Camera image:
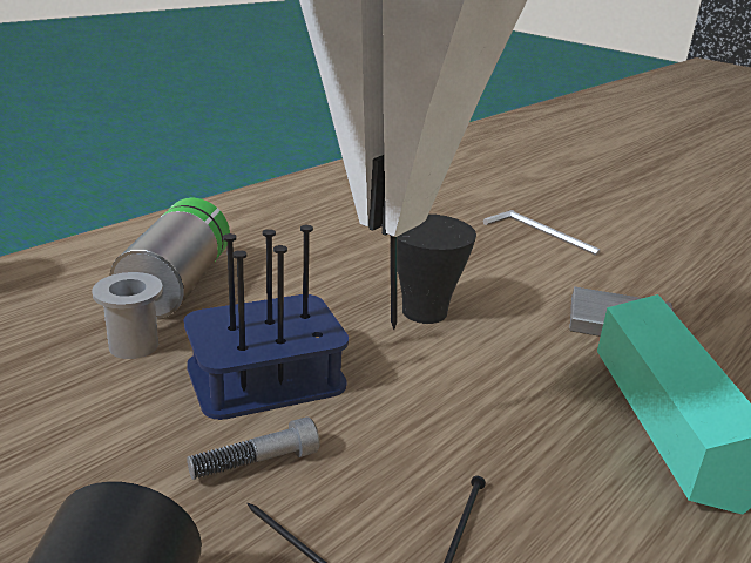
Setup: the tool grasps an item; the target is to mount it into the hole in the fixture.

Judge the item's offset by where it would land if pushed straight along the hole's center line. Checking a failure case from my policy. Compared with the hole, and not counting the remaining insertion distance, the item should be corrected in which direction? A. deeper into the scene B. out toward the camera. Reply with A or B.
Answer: A
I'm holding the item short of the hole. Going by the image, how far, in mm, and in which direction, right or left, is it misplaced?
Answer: 26.7 mm, right
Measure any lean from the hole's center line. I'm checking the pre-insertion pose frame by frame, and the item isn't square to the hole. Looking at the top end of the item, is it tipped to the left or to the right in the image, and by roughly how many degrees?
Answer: To the left, about 4°
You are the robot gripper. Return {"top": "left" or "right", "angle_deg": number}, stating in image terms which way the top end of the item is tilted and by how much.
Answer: {"top": "left", "angle_deg": 4}
